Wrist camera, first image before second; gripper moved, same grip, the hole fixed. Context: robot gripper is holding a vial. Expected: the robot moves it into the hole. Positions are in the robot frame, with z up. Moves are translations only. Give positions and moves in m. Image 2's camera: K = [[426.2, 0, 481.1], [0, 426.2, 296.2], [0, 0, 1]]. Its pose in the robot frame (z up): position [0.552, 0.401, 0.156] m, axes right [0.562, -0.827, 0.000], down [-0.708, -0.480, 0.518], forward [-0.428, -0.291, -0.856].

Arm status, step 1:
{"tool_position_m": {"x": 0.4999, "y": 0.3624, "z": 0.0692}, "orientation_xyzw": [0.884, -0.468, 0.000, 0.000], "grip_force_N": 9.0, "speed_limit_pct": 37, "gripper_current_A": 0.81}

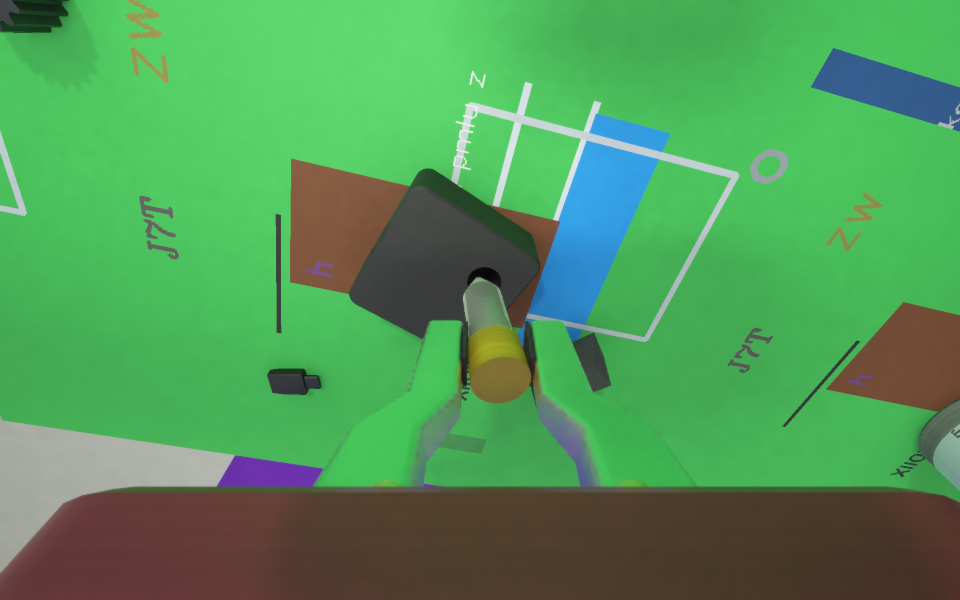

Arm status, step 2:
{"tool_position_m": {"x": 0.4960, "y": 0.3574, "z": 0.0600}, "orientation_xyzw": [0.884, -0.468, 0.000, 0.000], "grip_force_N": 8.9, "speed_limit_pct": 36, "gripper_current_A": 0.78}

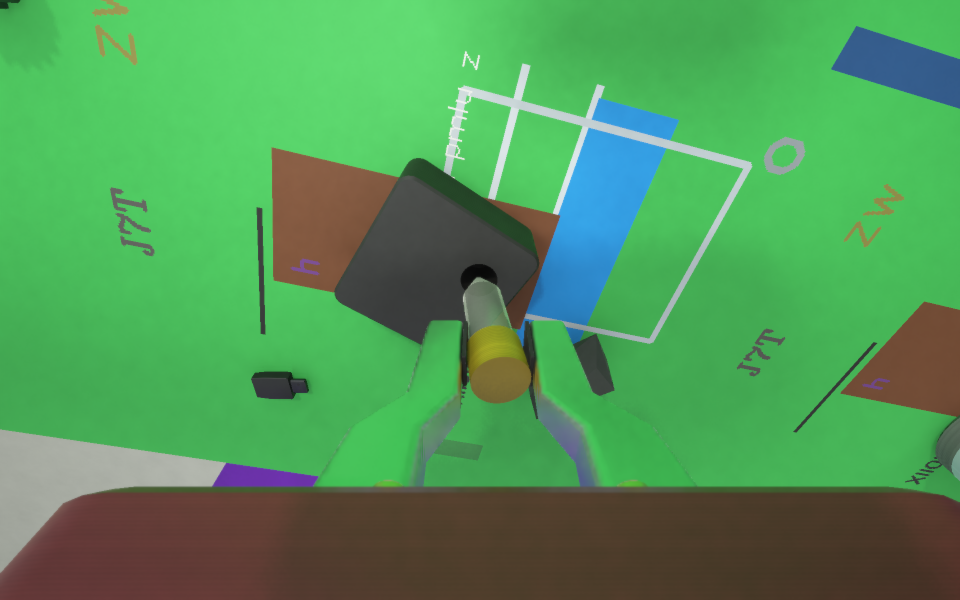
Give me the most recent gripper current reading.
0.78 A
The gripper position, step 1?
{"x": 0.4999, "y": 0.3624, "z": 0.0692}
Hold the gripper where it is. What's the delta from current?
{"x": 0.0000, "y": 0.0000, "z": 0.0000}
